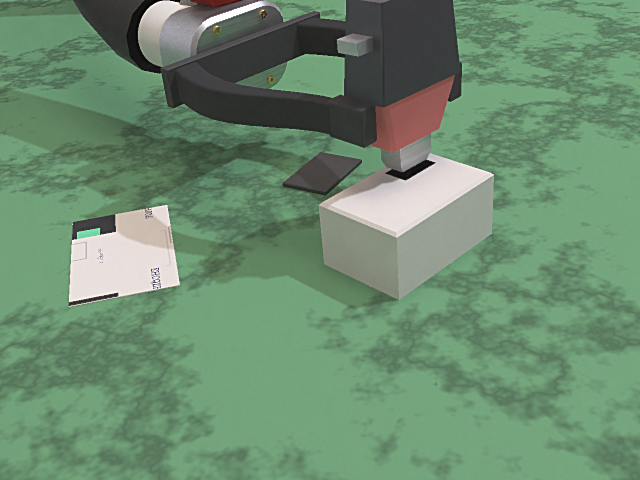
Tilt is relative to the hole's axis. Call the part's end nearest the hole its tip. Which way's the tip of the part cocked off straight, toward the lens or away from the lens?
Toward
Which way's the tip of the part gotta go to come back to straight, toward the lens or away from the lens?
Away
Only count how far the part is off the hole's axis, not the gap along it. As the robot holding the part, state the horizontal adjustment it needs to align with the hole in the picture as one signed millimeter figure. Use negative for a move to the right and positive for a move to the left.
-2 mm
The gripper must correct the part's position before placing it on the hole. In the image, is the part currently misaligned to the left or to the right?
To the left
